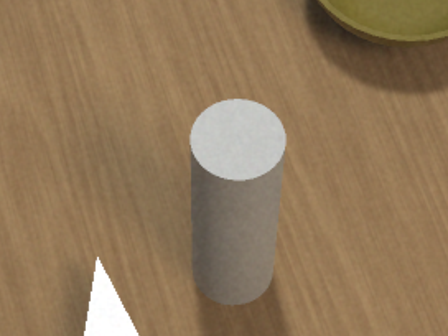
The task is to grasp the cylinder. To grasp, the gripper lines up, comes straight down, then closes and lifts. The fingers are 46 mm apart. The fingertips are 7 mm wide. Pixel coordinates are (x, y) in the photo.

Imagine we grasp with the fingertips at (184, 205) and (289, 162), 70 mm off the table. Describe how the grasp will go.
It's held firmly, and lifts cleanly.
